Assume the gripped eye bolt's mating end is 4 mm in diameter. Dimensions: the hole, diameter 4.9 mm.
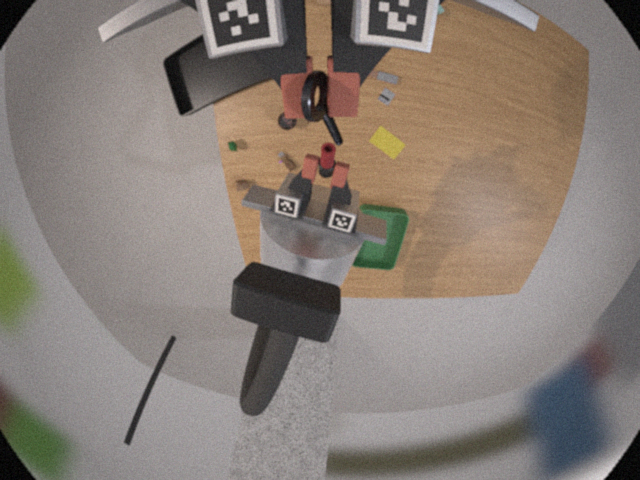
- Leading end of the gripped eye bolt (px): (339, 141)
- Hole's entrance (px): (328, 148)
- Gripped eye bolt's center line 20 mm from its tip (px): (328, 120)
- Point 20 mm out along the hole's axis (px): (330, 131)
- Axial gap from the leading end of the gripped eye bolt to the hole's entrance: 25.7 mm
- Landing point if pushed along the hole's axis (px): (335, 162)
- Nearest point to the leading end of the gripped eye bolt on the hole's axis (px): (330, 125)
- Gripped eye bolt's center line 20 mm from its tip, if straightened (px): (343, 118)

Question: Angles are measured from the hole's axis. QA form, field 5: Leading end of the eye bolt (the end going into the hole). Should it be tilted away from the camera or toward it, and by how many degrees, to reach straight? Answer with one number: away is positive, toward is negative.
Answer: -4°

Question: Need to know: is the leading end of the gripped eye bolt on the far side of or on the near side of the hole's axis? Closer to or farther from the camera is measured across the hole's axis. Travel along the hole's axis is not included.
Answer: Near side

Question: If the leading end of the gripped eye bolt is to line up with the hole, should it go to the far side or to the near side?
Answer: Far side

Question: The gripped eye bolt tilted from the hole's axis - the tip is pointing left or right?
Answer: Right

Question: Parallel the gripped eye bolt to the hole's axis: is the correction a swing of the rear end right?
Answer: Yes
